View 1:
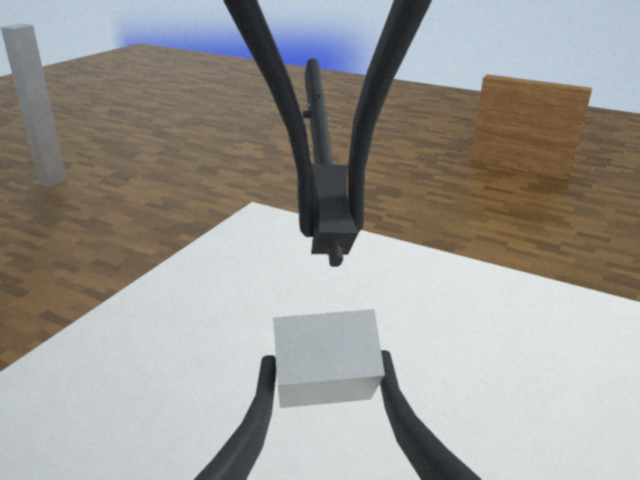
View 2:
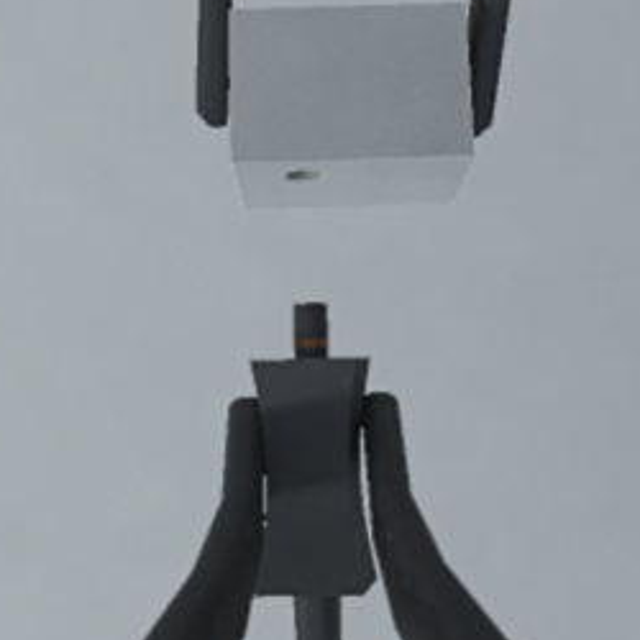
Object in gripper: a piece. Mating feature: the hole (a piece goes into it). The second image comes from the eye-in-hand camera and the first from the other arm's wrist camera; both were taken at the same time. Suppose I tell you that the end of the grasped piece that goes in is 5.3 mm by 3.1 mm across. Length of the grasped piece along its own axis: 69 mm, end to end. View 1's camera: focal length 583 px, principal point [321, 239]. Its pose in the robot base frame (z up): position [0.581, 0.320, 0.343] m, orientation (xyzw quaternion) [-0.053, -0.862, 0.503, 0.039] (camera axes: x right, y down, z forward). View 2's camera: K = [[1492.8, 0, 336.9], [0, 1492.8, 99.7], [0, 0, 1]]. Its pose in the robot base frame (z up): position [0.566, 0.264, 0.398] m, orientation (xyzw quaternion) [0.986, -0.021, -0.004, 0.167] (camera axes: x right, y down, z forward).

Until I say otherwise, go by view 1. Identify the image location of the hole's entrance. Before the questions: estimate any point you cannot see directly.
[342, 321]
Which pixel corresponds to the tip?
[336, 262]
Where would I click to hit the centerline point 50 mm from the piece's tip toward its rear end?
[317, 113]
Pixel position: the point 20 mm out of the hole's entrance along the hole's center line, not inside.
[333, 249]
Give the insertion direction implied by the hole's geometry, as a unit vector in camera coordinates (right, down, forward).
[0.10, 0.89, -0.45]
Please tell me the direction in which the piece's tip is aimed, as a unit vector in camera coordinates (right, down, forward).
[0.10, 0.85, -0.51]
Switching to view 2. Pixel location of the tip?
[310, 303]
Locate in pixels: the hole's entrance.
[304, 176]
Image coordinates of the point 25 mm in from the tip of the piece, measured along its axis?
[317, 568]
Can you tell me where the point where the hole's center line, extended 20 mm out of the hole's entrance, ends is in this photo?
[310, 371]
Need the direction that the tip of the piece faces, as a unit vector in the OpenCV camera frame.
[-0.03, -0.98, 0.18]
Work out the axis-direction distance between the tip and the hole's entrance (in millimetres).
13.8 mm
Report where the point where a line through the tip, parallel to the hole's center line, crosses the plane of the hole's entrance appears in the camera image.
[306, 166]
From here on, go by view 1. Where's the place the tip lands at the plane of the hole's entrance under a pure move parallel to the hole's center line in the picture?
[343, 314]
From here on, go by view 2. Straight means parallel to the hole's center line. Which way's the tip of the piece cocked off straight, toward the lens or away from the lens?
Toward
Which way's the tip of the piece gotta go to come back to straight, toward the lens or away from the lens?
Away
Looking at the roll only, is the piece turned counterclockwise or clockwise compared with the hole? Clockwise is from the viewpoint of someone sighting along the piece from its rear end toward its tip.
counterclockwise
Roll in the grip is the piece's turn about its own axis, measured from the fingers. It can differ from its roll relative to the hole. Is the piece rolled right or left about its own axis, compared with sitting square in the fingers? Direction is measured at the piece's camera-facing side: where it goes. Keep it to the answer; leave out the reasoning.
left
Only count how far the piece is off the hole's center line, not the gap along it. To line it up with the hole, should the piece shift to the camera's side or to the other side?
the other side
